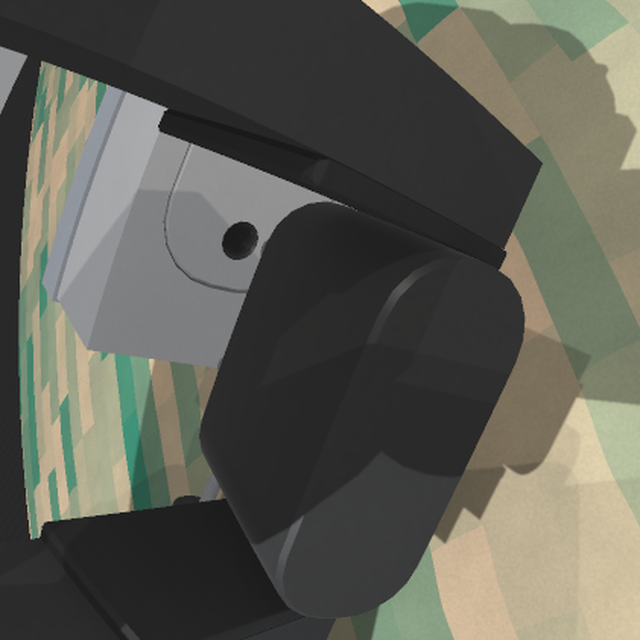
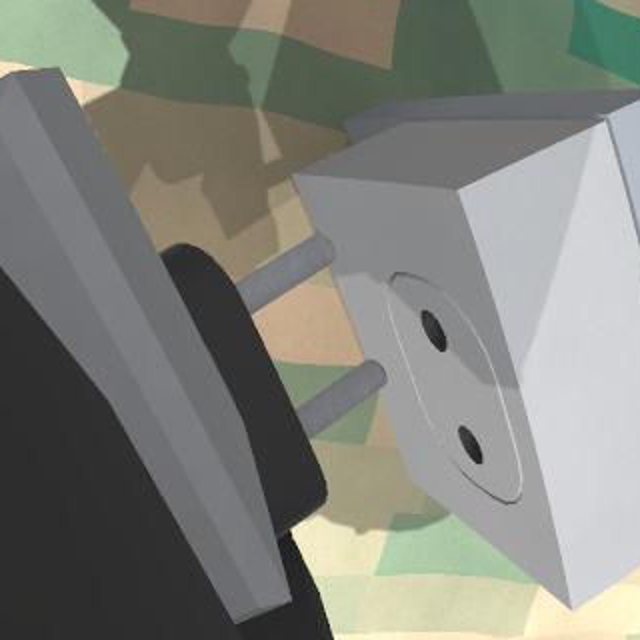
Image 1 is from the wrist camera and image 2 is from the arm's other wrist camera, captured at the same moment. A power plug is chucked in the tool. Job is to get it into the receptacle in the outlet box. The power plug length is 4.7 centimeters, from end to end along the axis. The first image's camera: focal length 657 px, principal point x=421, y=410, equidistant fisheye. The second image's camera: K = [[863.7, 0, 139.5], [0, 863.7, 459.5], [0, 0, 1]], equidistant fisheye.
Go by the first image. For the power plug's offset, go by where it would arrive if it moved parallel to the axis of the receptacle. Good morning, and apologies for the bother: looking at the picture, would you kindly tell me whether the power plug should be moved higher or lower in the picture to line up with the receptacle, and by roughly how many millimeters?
Higher, by 17 mm
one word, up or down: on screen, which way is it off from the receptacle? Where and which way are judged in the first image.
down
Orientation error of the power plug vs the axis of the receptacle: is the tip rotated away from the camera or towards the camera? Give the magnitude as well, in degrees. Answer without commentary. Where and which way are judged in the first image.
11° away
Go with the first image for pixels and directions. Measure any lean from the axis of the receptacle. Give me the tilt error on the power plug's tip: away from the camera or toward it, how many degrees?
Away from the camera, 11°
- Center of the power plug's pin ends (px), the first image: x=250, y=308
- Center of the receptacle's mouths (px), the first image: x=262, y=186
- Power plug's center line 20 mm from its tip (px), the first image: x=297, y=355
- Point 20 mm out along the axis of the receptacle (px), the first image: x=330, y=218
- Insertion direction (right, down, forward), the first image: [-0.64, -0.48, 0.60]
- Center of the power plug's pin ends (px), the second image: x=353, y=310
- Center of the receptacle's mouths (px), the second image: x=453, y=389
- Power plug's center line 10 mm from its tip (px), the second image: x=296, y=348
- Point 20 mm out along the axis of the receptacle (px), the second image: x=334, y=455
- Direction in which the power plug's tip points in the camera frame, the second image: [0.82, -0.55, 0.17]
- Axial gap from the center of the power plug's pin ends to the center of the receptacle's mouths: 10 mm
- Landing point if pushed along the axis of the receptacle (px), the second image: x=415, y=278
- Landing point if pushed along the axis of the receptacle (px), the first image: x=223, y=286
